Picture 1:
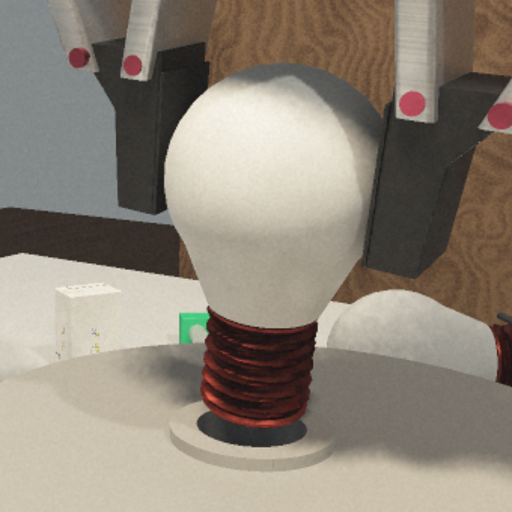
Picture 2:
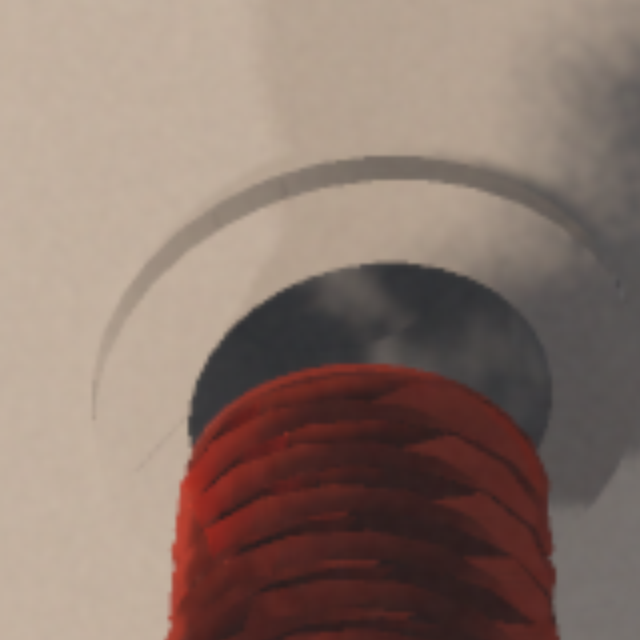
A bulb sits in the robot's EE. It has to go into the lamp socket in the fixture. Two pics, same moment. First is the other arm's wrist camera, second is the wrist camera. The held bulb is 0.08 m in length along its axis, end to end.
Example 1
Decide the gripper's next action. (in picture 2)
Tilt the bulb's back end 9° right and 5° to the near side, pivoting on its leading end. Shift the bulb 1.7 mm right and 0.5 mm to the near side. Then push it straight in.
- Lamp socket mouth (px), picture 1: (251, 425)
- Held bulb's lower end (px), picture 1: (253, 401)
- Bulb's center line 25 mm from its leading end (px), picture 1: (263, 307)
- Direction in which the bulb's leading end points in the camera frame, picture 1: [-0.01, 0.93, 0.37]
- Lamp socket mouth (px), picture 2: (372, 415)
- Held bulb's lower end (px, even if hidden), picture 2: (363, 486)
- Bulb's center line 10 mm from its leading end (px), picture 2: (363, 595)
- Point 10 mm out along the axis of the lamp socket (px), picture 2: (393, 504)
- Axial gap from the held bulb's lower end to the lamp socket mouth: 6.8 mm
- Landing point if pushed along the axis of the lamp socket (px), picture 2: (349, 426)
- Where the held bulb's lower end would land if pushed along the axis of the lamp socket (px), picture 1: (252, 428)
